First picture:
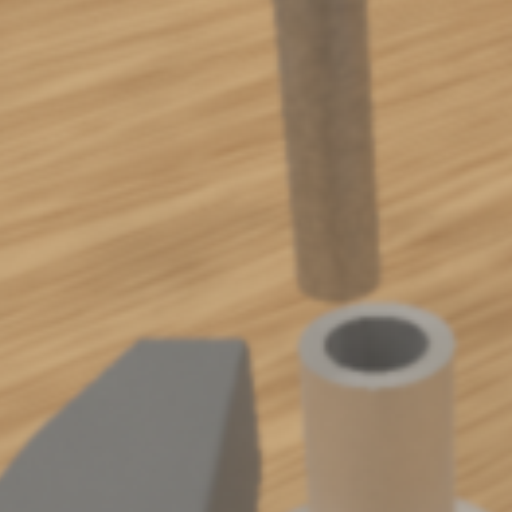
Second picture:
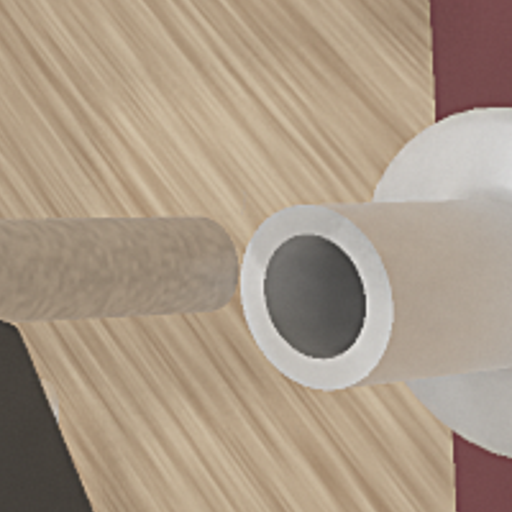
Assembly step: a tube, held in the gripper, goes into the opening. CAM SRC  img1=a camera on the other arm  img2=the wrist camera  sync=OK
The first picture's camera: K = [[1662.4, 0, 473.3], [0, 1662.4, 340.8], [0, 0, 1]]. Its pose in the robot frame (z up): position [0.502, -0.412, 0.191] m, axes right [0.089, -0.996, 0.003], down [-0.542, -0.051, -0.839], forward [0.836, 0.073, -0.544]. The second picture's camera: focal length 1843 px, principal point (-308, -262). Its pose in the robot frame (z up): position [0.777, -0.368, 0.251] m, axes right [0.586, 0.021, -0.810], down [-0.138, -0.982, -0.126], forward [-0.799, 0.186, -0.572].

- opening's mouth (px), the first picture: (376, 343)
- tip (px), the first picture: (338, 279)
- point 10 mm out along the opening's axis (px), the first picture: (373, 267)
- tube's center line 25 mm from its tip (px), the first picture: (324, 66)
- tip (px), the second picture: (202, 263)
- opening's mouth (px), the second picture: (313, 296)
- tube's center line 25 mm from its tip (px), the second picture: (16, 270)
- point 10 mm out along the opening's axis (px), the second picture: (249, 301)
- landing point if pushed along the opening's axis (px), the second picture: (272, 259)
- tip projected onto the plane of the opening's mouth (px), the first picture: (343, 365)

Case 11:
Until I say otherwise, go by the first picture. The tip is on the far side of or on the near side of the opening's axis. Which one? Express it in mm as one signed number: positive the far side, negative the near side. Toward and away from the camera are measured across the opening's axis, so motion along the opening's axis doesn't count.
-4

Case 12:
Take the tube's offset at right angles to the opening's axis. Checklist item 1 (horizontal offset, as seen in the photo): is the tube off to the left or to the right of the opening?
Left

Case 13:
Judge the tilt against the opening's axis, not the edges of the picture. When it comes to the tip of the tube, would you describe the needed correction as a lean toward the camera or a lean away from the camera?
Toward

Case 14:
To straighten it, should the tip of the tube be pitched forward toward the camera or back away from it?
The tip should be pitched forward toward the camera.

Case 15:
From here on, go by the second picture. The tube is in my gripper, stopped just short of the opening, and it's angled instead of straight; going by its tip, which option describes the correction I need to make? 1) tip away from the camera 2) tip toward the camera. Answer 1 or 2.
1

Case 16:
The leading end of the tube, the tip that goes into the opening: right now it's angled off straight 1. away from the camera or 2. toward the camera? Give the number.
2
